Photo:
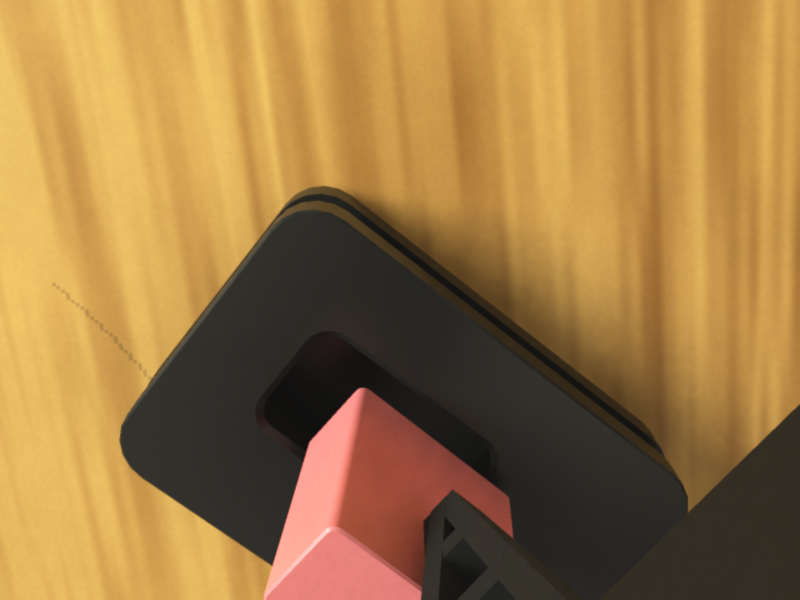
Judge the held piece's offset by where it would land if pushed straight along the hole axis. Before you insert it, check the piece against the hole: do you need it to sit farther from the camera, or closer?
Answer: Closer

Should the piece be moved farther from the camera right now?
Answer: No

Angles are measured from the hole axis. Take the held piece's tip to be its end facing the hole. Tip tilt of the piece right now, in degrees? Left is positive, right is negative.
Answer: -3°

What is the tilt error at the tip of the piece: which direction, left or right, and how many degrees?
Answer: Right, 3°

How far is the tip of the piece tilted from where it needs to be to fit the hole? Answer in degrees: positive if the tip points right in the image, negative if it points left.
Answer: +3°

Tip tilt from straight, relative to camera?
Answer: 3° toward the camera.

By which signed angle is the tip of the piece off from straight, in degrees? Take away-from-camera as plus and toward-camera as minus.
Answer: -3°

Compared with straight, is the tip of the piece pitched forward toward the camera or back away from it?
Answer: The tip is pitched forward toward the camera.

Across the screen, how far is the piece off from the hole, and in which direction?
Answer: 4.9 mm to the right

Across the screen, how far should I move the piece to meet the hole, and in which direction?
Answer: 4.9 mm to the left

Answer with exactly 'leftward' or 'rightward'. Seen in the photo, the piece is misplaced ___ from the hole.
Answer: rightward
